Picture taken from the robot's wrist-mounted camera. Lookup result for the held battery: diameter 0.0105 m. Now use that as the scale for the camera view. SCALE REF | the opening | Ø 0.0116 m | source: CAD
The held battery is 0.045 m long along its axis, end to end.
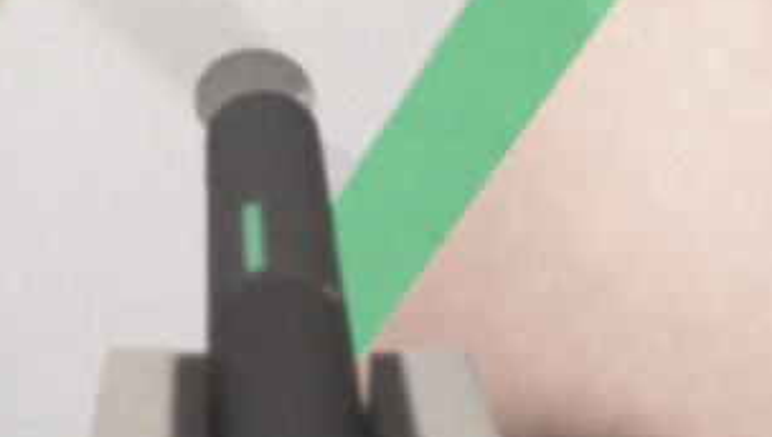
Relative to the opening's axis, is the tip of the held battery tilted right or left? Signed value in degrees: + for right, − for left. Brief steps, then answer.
Tip at (262, 137)
30 mm back along its center line: (284, 403)
If it were straight, that would be at (284, 403)
The difference has a component of 0.0 px left
At about 14.91 px/mm, that's 0.0 / 14.91 = 0.0 mm
Its back end leans asin(0.0 / 30) = 0° that way
Final answer: 0
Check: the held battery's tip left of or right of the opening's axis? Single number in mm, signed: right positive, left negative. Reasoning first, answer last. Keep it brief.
Tip at (262, 137), opening at (254, 100)
Gap along the axis ≈ 6.2 mm
Pushed straight in, it lands at (259, 98)
Its miss has a component of 5.4 px right
Scale that way ≈ 10.49 px/mm
Offset = 5.4 / 10.49 = 0.5 mm
Final answer: 0.5
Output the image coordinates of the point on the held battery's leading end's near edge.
(259, 89)
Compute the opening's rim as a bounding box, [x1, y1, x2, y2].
[193, 48, 314, 151]
